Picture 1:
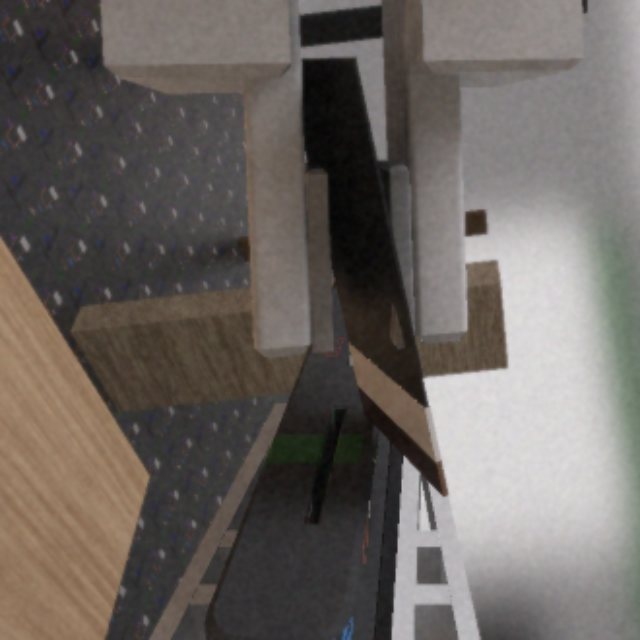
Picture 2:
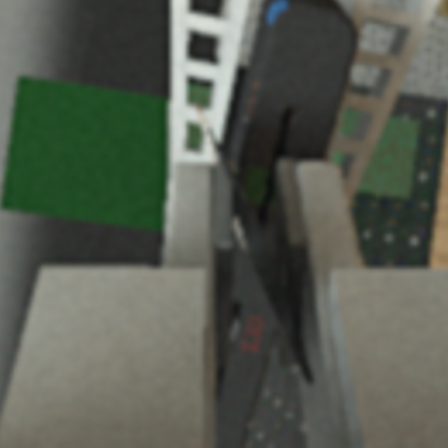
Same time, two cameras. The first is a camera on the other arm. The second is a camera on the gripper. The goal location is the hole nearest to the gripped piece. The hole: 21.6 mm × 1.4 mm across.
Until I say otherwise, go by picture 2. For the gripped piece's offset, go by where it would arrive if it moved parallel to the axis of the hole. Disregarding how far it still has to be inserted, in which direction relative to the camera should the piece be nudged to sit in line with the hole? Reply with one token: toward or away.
away
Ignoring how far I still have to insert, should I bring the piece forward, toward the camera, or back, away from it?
I should bring it back.
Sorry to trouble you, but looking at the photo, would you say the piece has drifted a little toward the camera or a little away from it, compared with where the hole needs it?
toward
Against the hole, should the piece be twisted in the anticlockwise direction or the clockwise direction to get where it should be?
clockwise
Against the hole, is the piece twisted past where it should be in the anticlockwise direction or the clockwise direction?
anticlockwise
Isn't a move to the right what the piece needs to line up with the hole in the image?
Yes
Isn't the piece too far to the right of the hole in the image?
No
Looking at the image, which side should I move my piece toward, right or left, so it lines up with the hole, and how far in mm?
Right, 8.0 mm
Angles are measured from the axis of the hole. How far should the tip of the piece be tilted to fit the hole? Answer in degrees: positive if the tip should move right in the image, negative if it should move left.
+10°
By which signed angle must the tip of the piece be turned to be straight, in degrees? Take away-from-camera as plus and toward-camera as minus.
+3°
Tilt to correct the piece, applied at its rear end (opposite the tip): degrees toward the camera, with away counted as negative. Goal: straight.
3°
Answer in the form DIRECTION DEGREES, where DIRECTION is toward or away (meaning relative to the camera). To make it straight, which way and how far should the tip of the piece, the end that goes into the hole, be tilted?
away 3
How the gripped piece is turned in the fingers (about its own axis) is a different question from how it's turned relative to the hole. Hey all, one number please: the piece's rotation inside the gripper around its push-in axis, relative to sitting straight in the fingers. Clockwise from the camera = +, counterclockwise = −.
-17°
